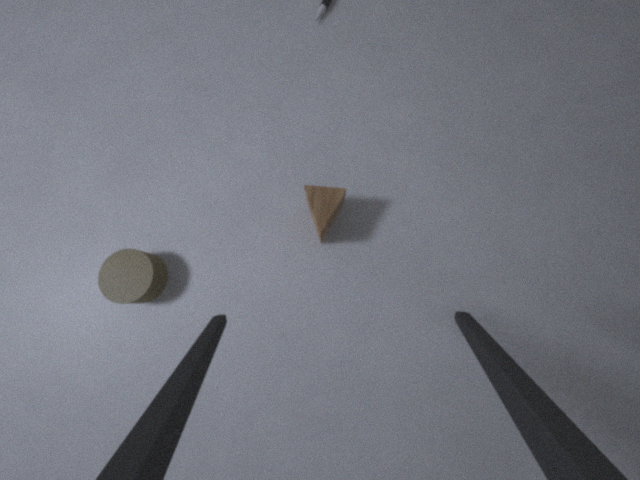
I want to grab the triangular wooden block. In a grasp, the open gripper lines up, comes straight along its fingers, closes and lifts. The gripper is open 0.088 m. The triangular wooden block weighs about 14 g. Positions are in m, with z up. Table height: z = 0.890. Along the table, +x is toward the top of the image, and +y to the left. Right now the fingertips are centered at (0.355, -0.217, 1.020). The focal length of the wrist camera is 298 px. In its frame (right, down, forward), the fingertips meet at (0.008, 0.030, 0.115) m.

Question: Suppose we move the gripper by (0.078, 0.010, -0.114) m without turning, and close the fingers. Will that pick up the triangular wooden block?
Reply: Yes.

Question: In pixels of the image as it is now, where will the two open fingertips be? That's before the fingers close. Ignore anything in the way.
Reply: (265, 211) and (373, 209)

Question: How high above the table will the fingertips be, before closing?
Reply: 0.015 m

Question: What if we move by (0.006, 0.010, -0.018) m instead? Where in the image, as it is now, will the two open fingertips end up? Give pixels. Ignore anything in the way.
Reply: (218, 302) and (414, 300)

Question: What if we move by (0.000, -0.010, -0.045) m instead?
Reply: (272, 313) and (437, 311)

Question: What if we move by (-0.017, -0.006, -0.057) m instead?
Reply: (268, 343) and (425, 341)

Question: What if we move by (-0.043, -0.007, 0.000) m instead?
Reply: (237, 442) and (484, 440)

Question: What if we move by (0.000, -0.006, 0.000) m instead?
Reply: (240, 318) and (469, 315)

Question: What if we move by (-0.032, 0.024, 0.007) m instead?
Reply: (144, 416) and (400, 414)

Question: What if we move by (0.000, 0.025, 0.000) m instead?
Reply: (161, 318) and (388, 315)

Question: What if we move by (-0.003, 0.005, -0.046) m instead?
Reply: (245, 319) and (409, 317)
